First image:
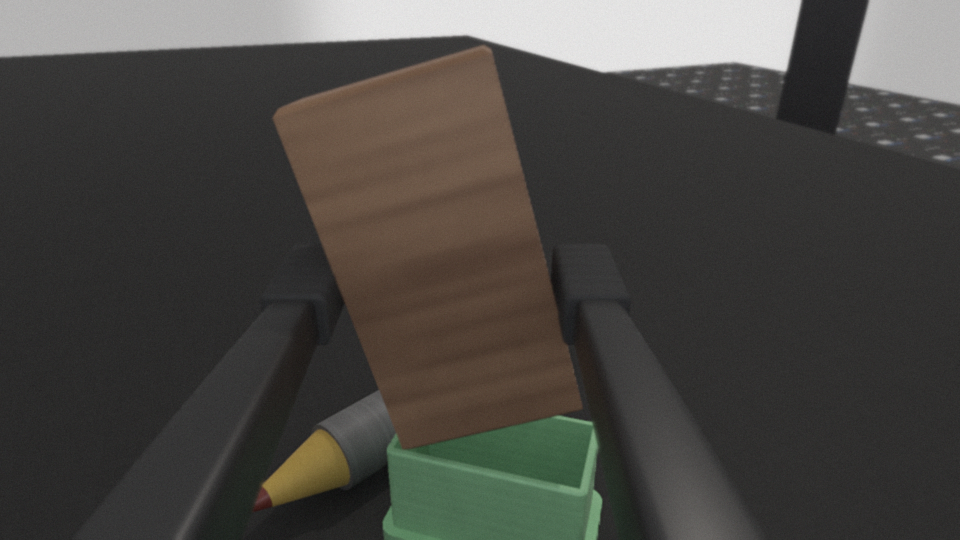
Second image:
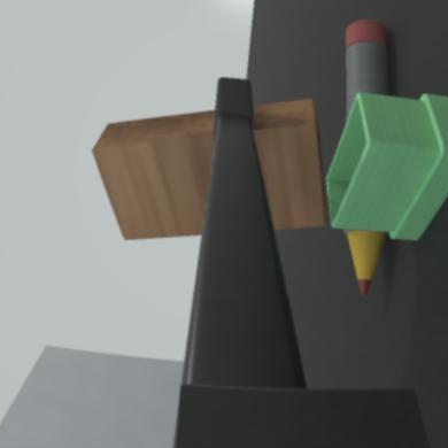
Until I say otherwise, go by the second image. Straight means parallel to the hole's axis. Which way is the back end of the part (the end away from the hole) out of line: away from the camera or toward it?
Away from the camera
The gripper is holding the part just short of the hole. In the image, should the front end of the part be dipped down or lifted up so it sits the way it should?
down
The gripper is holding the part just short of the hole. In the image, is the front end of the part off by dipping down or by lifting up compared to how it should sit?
up
